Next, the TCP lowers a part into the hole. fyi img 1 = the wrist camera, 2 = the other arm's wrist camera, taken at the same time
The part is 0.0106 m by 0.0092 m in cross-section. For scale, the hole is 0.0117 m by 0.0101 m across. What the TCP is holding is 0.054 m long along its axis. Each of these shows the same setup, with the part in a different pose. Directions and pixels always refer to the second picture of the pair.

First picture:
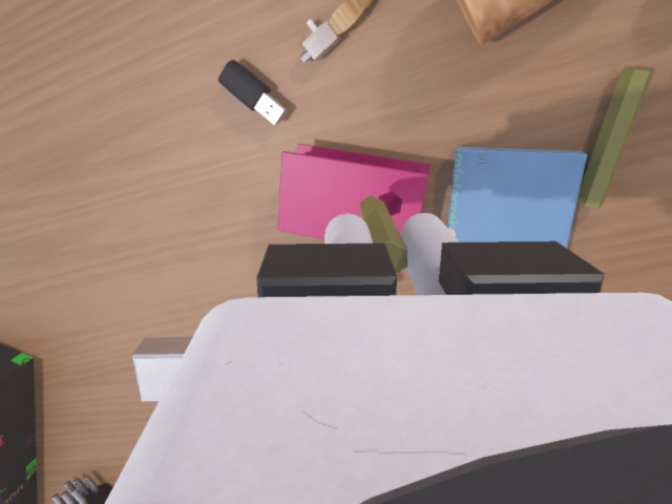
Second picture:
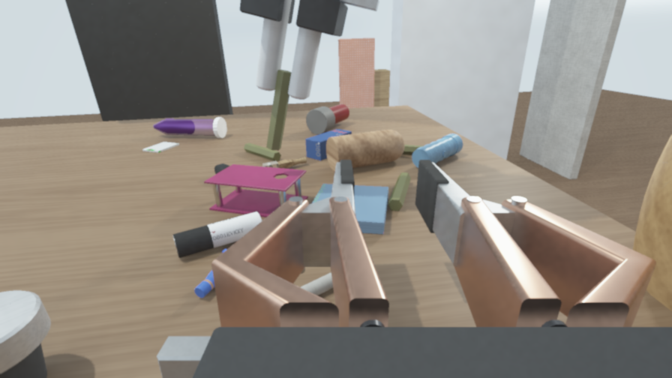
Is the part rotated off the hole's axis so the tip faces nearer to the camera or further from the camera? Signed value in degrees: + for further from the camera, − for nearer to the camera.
3.9
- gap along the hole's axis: 20 mm

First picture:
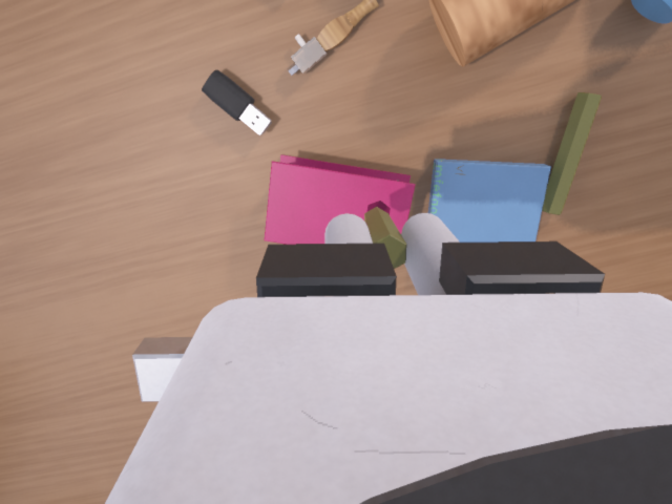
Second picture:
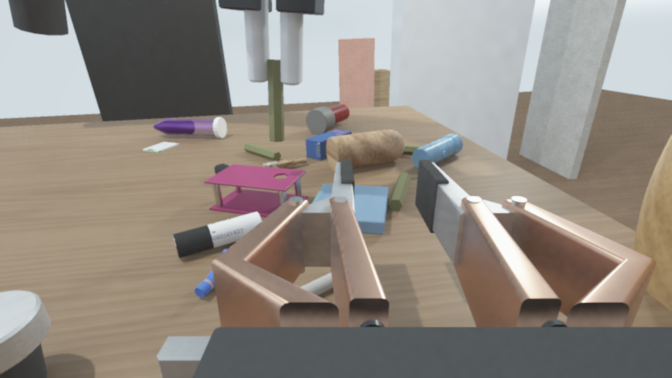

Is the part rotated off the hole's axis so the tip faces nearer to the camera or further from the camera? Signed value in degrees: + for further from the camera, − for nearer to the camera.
-4.8
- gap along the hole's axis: 25 mm

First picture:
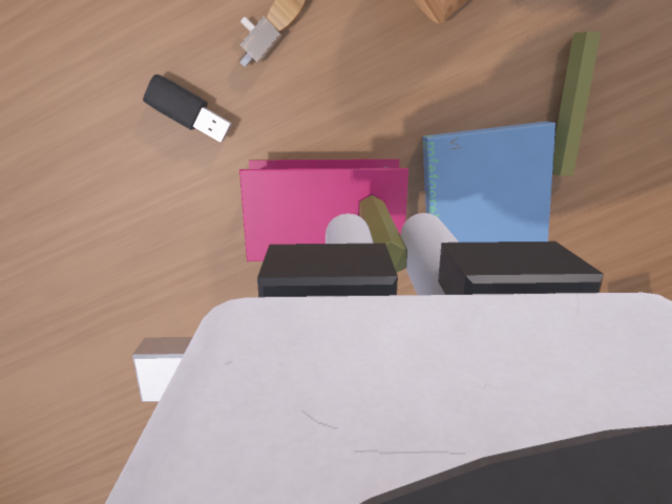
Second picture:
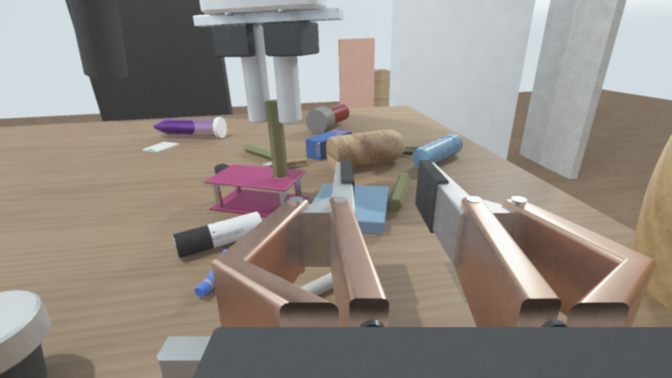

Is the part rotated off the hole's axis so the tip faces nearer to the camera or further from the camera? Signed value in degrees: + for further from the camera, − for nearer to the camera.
0.0
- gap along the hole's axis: 0 mm

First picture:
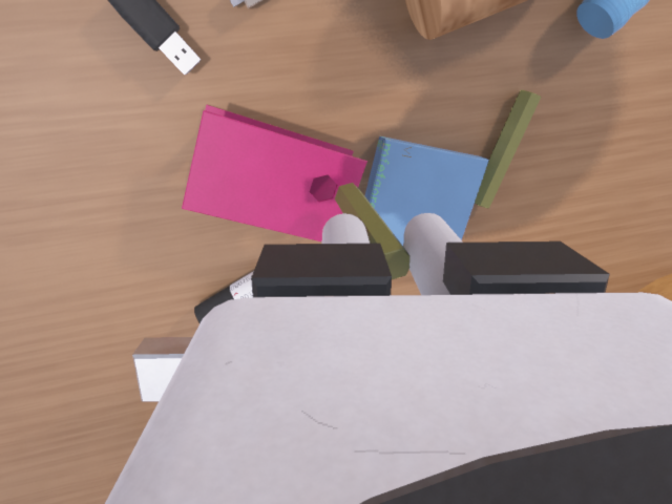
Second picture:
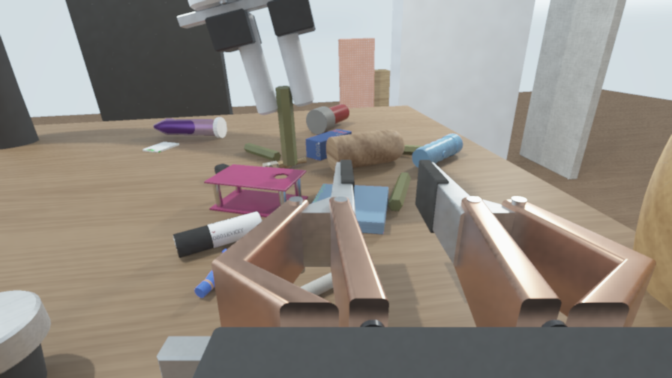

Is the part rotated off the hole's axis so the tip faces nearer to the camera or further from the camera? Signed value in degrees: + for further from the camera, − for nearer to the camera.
5.1
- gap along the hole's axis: 9 mm

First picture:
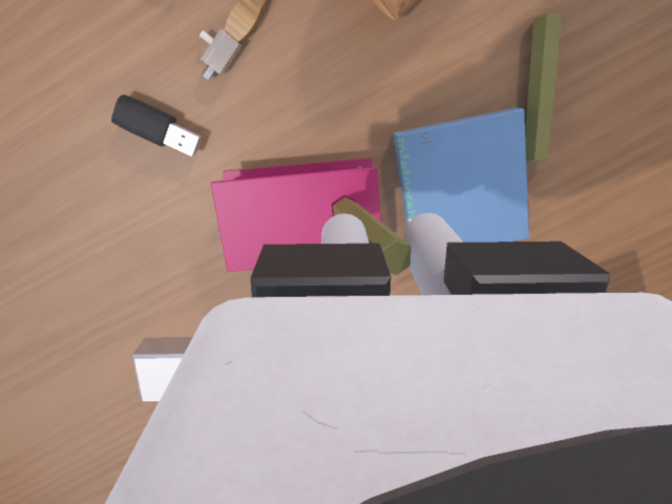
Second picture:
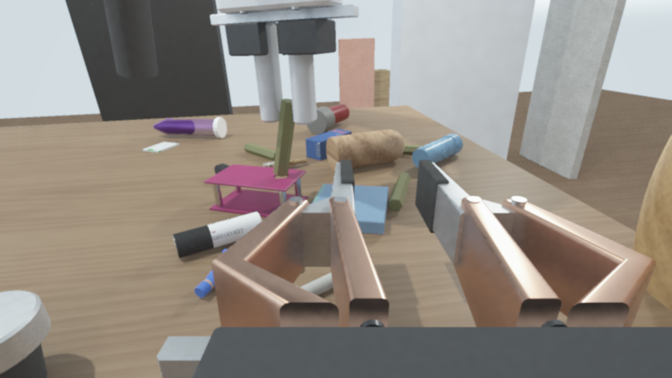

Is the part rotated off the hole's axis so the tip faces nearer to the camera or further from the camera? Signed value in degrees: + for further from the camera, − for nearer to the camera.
5.9
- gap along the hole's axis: 2 mm
